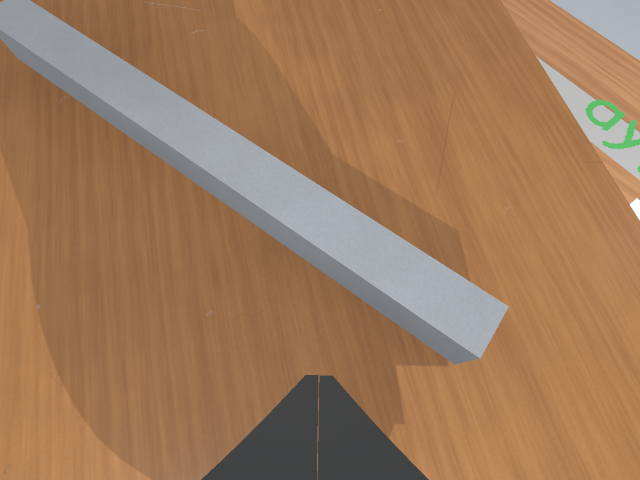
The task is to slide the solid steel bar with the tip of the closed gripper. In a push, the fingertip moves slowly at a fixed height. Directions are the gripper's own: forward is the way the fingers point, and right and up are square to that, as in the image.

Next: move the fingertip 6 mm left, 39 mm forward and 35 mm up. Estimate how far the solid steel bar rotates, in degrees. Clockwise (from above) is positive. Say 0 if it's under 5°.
-8

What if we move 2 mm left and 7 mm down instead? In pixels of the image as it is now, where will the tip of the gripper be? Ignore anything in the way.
(312, 409)

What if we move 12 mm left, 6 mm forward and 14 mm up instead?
(275, 334)

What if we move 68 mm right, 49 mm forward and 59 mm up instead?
(535, 140)
